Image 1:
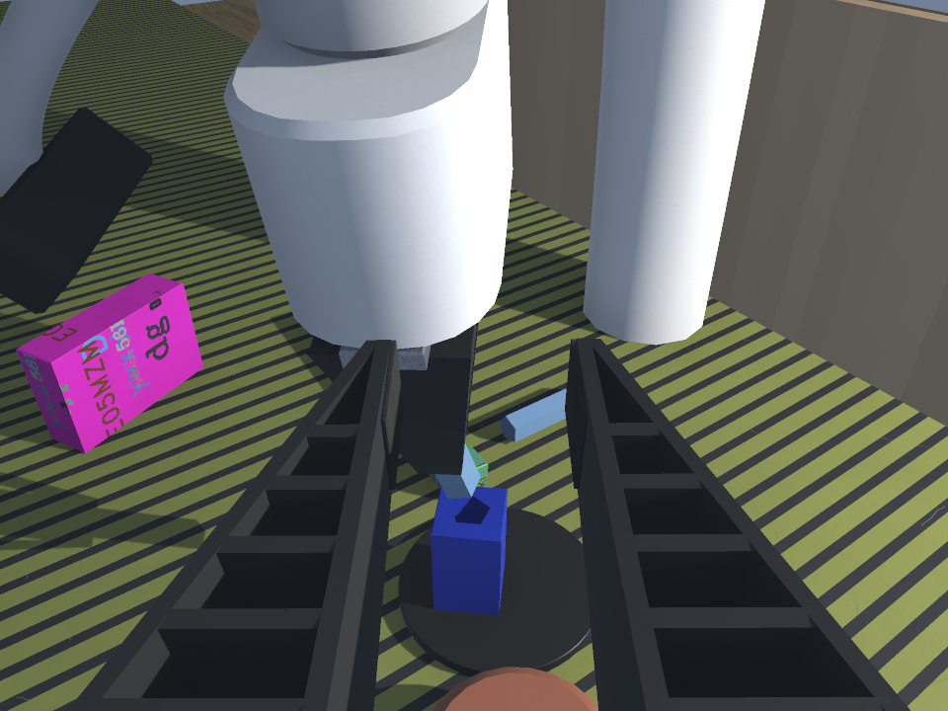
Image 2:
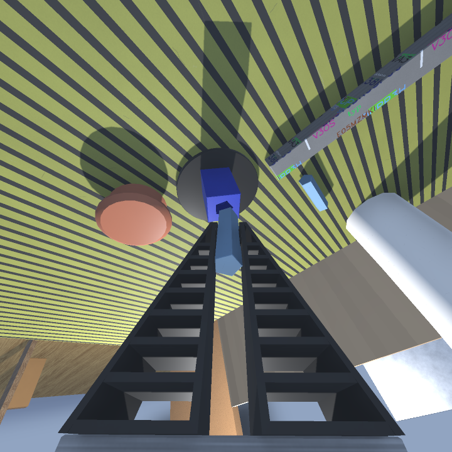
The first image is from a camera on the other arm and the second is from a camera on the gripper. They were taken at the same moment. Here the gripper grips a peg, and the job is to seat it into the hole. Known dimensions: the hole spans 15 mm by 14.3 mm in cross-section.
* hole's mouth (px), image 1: (470, 510)
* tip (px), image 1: (461, 484)
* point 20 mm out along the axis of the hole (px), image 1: (470, 472)
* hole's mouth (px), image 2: (223, 208)
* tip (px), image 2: (227, 215)
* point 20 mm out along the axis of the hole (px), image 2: (228, 225)
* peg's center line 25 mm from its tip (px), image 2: (227, 233)
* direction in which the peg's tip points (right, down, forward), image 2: [0.01, -0.50, 0.87]
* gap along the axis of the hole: 13.1 mm
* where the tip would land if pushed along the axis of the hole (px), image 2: (224, 205)
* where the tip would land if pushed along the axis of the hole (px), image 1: (461, 509)
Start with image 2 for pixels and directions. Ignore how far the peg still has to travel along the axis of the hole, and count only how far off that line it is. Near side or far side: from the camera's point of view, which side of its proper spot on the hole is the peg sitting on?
Near side
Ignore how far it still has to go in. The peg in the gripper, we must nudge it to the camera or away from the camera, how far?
Away from the camera, 3.1 mm.
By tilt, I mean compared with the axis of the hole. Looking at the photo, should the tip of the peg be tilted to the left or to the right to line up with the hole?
To the left.
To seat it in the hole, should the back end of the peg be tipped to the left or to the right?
right
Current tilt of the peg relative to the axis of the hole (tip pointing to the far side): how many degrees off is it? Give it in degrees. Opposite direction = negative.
16.7
